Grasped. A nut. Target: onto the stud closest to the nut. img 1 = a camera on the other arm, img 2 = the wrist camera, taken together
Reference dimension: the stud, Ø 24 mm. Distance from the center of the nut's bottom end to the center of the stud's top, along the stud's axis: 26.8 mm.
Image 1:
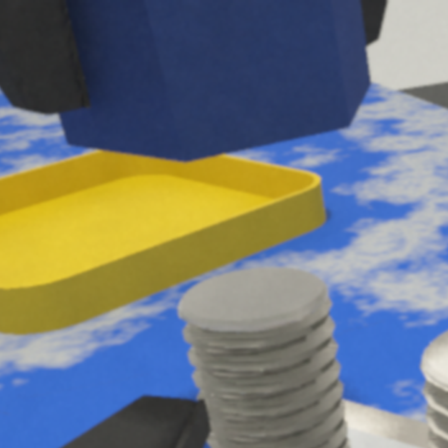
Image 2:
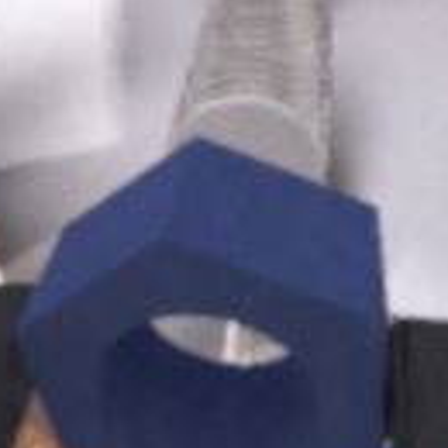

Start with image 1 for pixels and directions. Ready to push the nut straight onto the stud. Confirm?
No. Swing the nut's tail end 2° to the right, pivoting on its leading end. Move the nut 1 mm to the left. Then push it straight on.
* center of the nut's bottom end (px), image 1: (228,114)
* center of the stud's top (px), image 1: (253,292)
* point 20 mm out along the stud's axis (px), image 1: (229,163)
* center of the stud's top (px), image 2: (244,168)
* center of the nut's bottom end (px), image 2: (231,288)
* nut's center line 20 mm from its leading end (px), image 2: (205,401)
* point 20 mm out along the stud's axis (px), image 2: (231,250)
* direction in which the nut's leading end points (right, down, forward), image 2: [0.12, -0.68, 0.72]
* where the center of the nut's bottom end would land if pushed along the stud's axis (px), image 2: (249,173)
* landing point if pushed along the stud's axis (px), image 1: (259,292)
